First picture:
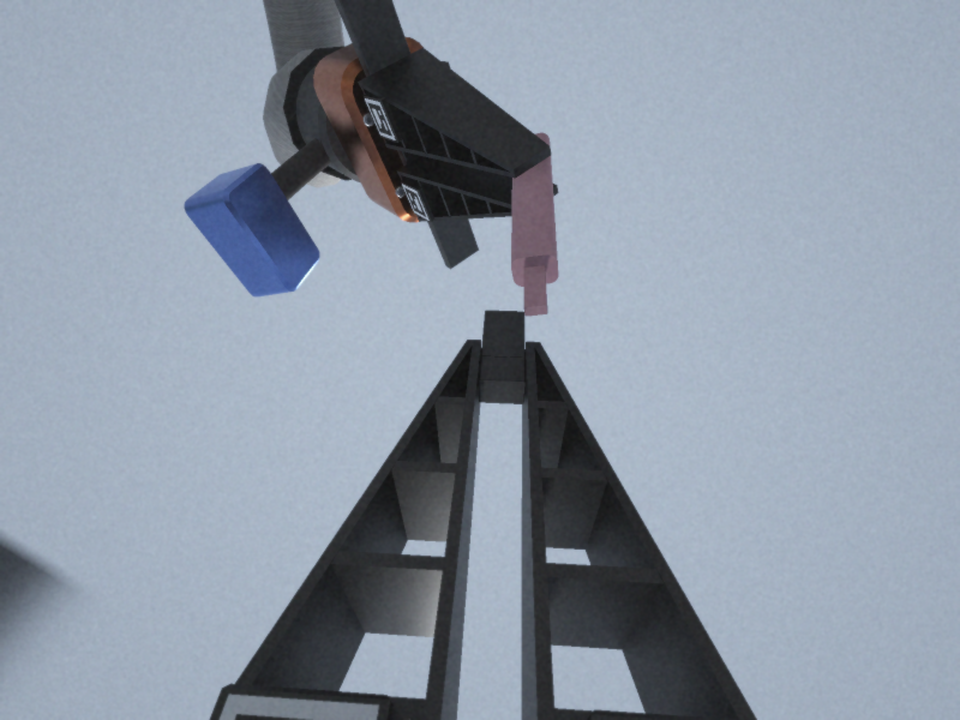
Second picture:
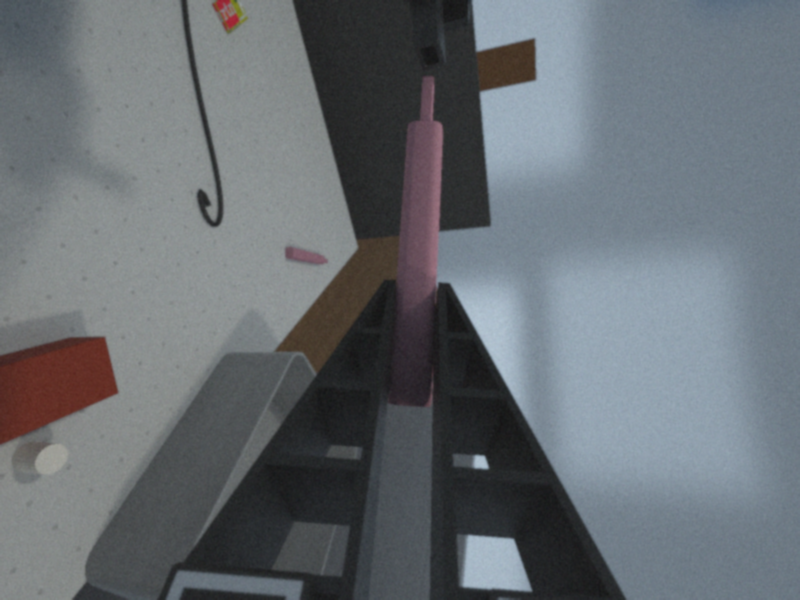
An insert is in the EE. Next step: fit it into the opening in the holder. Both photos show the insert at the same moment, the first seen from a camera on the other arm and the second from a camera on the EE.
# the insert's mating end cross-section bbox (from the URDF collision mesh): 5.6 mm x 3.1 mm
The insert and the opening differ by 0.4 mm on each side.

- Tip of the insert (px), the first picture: [535, 311]
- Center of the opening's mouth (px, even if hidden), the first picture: [504, 321]
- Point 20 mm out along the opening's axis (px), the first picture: [506, 277]
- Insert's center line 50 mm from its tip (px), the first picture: [533, 205]
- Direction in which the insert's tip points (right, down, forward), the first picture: [-0.06, 0.74, -0.67]
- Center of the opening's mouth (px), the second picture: [429, 56]
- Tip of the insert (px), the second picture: [428, 82]
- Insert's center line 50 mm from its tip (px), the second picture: [419, 250]
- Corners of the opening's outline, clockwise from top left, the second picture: [419, 49], [434, 45], [439, 63], [425, 66]
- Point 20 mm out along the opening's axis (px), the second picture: [432, 123]
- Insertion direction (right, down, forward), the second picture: [-0.03, -0.99, 0.17]
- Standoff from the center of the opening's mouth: 2 mm
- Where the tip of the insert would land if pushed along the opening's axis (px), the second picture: [428, 77]
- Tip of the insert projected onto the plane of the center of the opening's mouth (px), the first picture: [536, 314]

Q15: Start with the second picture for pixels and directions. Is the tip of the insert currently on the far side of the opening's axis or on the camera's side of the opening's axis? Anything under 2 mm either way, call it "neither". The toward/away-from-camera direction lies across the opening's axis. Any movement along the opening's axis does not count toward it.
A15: Far side

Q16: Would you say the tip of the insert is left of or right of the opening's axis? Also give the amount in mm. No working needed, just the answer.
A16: Left, 1 mm

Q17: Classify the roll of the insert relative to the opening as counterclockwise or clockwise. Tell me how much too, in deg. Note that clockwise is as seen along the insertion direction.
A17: Clockwise, 11°

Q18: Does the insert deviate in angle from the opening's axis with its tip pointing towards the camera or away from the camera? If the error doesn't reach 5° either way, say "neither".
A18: neither

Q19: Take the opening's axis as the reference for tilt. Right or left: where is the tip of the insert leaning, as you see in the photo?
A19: right

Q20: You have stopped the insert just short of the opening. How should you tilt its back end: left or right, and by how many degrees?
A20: Right, 5°

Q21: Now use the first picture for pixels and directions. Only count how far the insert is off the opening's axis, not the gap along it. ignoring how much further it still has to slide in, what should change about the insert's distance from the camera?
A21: make it farther

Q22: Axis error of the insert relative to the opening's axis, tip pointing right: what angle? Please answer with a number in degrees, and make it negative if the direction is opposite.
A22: 0
